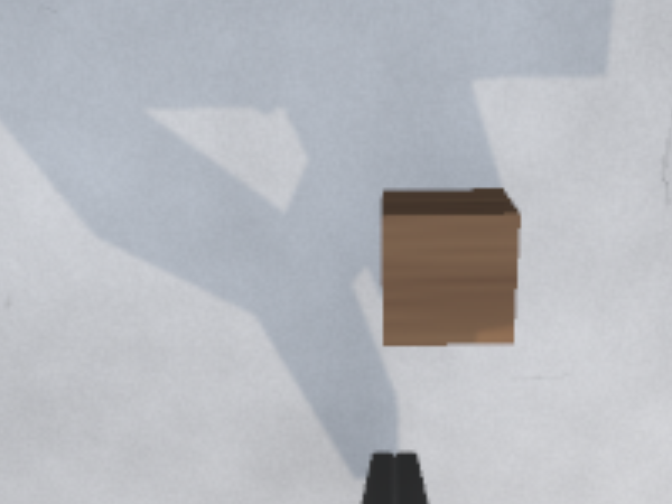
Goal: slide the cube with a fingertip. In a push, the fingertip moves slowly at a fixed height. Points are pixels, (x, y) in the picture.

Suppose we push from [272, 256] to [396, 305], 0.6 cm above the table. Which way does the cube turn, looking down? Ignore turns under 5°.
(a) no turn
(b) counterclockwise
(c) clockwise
b
